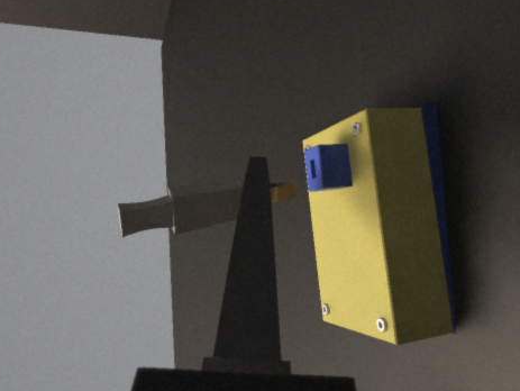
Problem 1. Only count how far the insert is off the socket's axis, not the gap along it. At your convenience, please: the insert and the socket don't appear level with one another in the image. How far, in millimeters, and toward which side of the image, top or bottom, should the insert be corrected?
Toward the top, 7 mm

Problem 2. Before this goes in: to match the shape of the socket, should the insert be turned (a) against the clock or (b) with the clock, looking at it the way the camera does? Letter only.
a

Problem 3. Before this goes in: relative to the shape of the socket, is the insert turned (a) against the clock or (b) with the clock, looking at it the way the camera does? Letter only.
b

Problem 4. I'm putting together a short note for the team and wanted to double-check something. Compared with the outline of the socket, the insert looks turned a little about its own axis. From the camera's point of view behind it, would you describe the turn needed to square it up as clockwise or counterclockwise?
Counterclockwise

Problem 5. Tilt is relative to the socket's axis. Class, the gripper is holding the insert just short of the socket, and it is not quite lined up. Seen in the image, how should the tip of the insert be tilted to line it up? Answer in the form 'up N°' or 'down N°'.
down 5°

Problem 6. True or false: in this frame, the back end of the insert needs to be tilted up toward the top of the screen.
True
